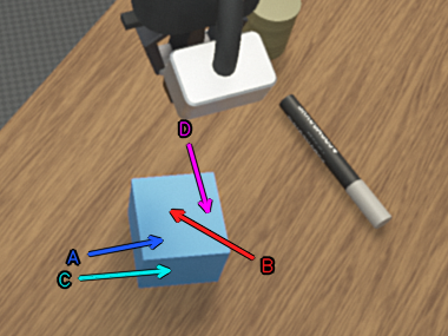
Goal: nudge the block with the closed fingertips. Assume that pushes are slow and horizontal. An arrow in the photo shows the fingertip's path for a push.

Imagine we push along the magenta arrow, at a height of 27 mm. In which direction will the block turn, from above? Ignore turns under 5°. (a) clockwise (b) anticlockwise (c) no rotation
a
